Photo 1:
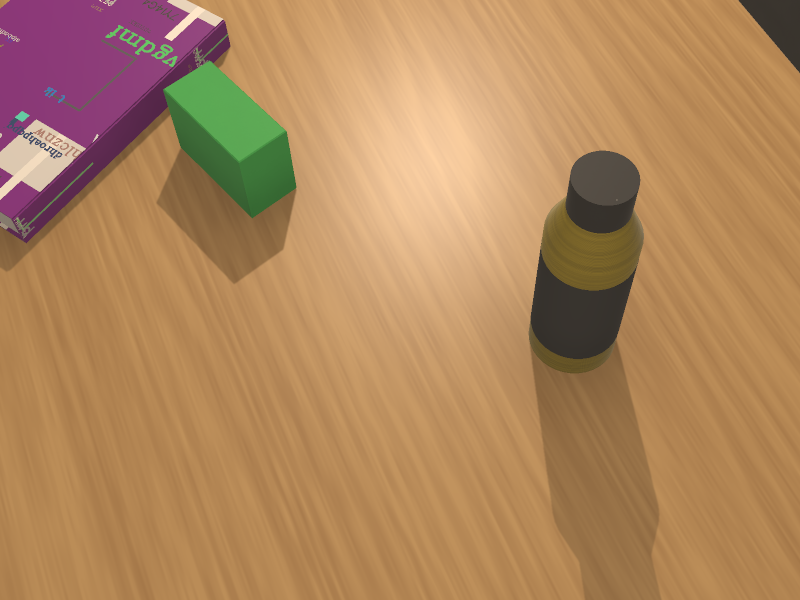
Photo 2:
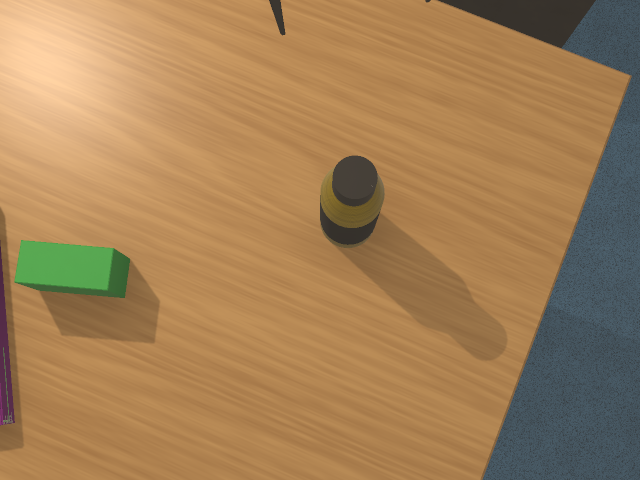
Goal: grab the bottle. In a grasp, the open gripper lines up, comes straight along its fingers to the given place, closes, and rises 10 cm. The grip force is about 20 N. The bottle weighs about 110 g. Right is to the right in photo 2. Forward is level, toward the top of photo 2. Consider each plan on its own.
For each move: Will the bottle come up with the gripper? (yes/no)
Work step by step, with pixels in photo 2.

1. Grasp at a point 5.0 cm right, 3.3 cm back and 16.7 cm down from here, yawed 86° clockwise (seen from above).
Open fingertips: (401, 132) and (433, 225)
Their height above the table: 7.8 cm
Way in: clear.
Between the pads: nothing. They close 2.5 cm to the side of it.
Answer: no

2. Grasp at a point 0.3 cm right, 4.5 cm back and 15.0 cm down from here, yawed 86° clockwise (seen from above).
Open fingertips: (334, 140) and (366, 237)
Their height above the table: 9.5 cm
Way in: clear.
The fingers overlap it by 3.5 cm from their tips.
Width at the pads: 3.7 cm
Once gripped, the pads press on it about 25° from head-on.
Weight: about 110 g
Center of mass: (350, 204)
The pads can hold that.
Answer: yes
